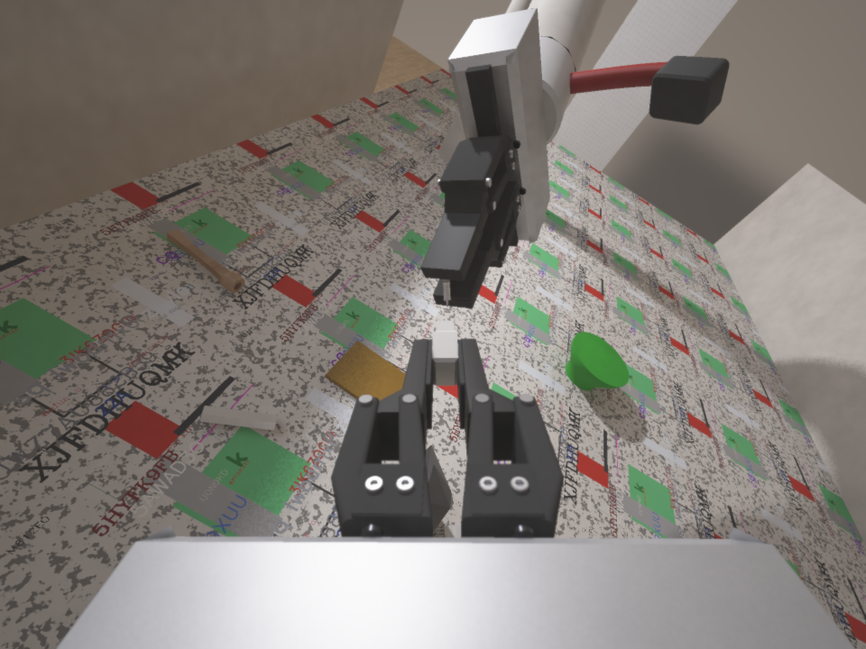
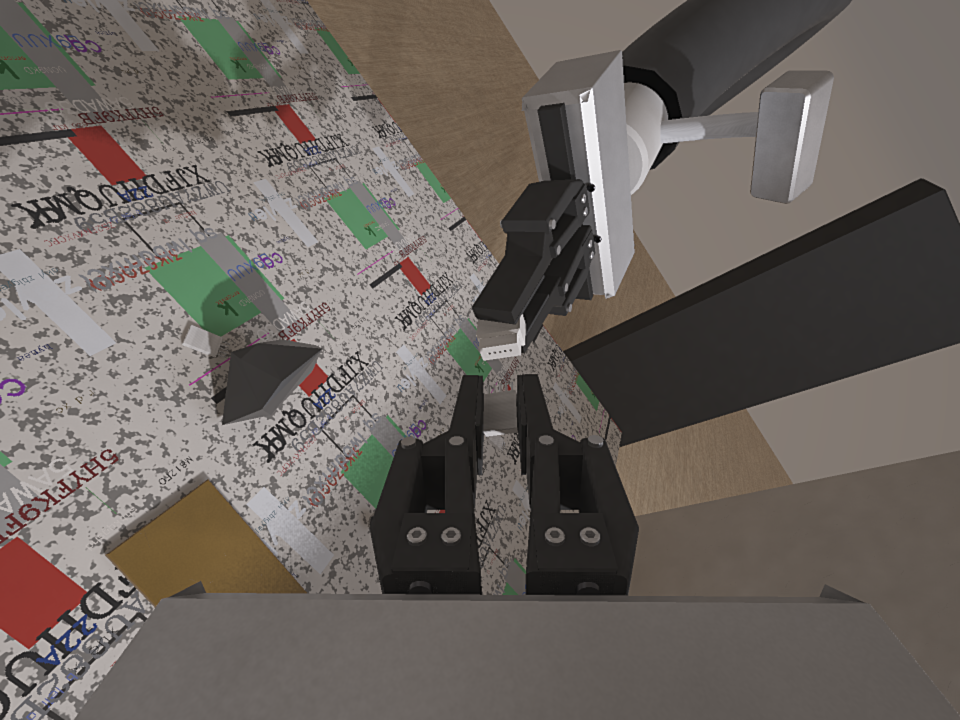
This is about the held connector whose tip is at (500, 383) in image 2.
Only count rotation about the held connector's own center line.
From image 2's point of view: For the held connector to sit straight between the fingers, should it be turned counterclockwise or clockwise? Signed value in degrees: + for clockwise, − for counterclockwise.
12
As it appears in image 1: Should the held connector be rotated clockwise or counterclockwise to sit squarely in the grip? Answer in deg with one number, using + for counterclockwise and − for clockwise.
12
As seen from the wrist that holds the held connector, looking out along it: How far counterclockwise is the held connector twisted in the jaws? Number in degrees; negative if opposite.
12
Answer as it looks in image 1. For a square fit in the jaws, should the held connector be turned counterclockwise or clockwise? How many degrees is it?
Counterclockwise, 12°
